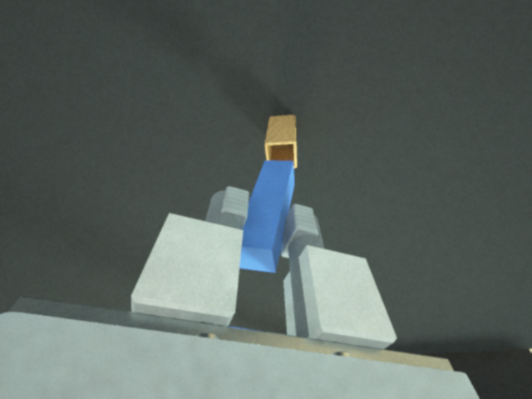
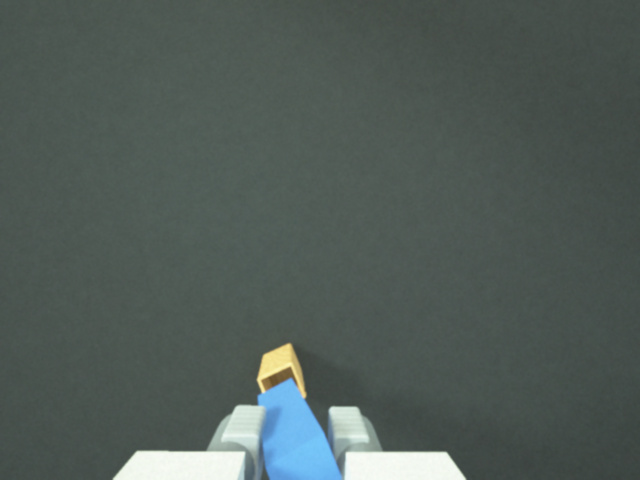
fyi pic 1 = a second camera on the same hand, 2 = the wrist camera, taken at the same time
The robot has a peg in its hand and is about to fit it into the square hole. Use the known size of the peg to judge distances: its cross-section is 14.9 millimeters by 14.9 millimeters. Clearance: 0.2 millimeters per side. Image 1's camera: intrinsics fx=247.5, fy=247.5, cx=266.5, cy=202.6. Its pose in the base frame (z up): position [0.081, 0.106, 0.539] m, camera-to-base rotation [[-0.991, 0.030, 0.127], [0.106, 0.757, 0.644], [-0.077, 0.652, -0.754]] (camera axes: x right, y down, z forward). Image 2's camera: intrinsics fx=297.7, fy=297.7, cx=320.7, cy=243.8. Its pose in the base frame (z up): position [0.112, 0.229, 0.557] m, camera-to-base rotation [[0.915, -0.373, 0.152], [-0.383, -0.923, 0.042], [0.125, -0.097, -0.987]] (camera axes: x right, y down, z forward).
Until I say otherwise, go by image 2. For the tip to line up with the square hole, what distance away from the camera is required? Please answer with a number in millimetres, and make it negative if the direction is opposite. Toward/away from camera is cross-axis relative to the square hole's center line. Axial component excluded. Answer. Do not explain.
-0.1

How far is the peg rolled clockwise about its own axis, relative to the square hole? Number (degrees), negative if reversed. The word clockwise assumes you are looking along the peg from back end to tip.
0

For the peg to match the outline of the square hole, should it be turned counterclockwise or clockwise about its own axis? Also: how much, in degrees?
0°

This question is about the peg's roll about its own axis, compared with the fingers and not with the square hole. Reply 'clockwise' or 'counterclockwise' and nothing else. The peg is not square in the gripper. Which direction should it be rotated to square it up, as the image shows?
clockwise

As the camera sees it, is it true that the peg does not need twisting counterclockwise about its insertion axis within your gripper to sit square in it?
Yes

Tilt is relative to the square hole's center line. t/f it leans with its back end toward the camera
true

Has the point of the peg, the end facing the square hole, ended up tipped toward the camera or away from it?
Away from it

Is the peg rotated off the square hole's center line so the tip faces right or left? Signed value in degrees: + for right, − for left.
-6

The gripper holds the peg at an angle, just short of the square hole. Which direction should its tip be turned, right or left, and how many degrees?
Right, 6 degrees
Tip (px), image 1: (280, 172)
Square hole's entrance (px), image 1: (281, 156)
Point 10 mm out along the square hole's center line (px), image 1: (280, 165)
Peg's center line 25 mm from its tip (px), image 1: (270, 204)
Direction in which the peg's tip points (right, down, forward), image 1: [0.21, -0.68, 0.70]
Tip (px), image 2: (281, 404)
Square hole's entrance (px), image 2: (281, 388)
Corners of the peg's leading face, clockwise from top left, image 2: (257, 395), (291, 378), (305, 412), (271, 431)
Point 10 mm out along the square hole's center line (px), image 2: (281, 396)
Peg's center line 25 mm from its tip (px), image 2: (290, 428)
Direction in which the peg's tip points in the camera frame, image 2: [-0.23, 0.19, 0.95]
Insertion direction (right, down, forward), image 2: [-0.12, 0.10, 0.99]
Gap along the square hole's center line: 17.2 mm
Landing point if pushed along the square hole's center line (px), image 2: (282, 388)
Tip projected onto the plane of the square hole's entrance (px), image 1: (281, 156)

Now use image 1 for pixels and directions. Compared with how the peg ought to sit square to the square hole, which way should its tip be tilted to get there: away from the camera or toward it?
Away from the camera

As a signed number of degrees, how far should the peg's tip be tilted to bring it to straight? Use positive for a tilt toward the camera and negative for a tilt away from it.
-4°
